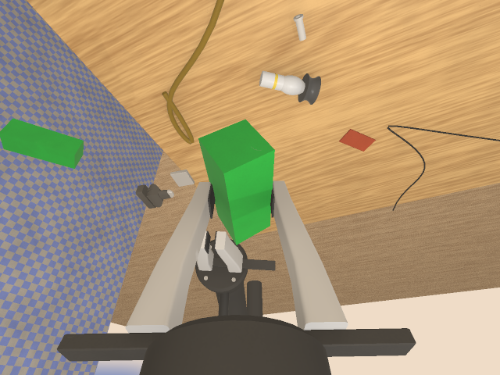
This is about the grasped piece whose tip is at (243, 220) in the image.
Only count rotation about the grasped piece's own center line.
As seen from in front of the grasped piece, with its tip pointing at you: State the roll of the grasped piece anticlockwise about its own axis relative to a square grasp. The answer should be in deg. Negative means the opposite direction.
-31
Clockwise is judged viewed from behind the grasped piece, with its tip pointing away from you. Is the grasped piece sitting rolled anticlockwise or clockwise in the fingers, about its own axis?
anticlockwise
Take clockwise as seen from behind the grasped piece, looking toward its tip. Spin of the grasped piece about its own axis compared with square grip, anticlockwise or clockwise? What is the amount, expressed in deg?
31° anticlockwise
